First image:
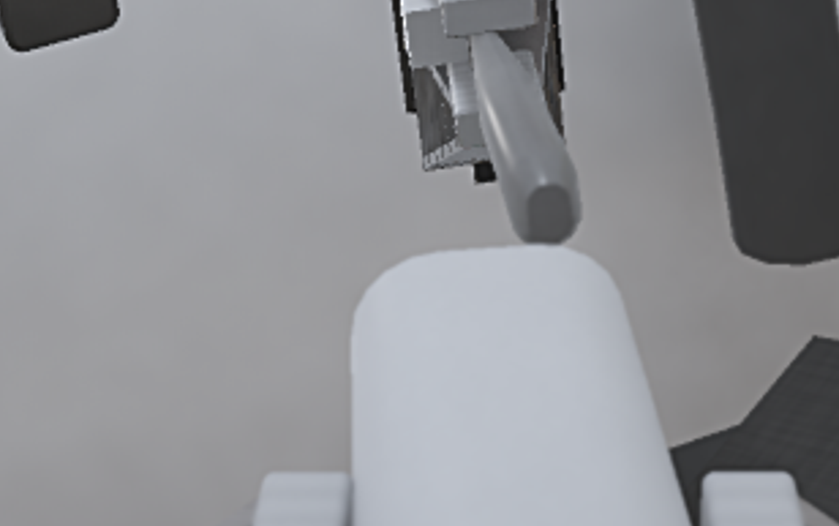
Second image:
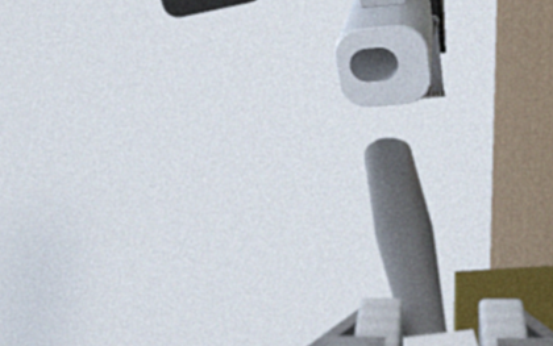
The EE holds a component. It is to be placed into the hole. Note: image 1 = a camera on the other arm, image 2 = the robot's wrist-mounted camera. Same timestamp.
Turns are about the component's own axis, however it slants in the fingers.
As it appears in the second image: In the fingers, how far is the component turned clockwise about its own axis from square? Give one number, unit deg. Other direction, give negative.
0
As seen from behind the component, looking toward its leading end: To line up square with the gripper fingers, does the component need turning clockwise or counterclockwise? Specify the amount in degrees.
0 degrees
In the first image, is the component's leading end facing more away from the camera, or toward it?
toward
